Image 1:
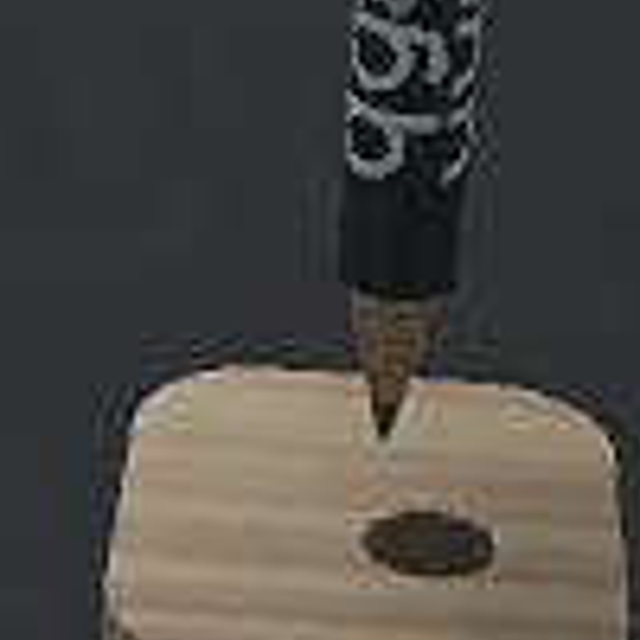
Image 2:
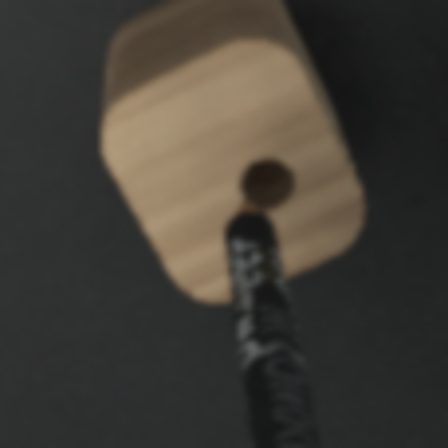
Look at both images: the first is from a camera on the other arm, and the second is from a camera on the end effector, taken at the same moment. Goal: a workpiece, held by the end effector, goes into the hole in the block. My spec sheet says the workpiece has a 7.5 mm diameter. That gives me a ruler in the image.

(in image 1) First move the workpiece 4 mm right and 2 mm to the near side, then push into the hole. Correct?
Yes. It's already straight, so go ahead.
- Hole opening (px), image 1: [429, 541]
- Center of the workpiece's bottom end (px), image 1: [383, 436]
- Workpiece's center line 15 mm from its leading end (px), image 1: [400, 225]
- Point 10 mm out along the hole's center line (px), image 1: [441, 406]
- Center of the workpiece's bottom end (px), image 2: [244, 202]
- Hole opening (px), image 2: [267, 185]
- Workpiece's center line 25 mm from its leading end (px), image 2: [256, 274]
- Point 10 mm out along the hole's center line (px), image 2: [272, 210]
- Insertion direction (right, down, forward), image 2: [-0.03, -0.47, 0.88]
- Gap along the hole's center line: 7 mm
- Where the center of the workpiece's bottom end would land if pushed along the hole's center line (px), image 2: [242, 185]
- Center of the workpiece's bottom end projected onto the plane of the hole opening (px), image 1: [376, 524]
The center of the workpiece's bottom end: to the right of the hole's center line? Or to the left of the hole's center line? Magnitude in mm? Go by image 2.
4 mm left
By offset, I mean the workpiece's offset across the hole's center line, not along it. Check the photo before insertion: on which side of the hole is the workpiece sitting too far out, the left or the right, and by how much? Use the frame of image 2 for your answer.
The left, 4 mm
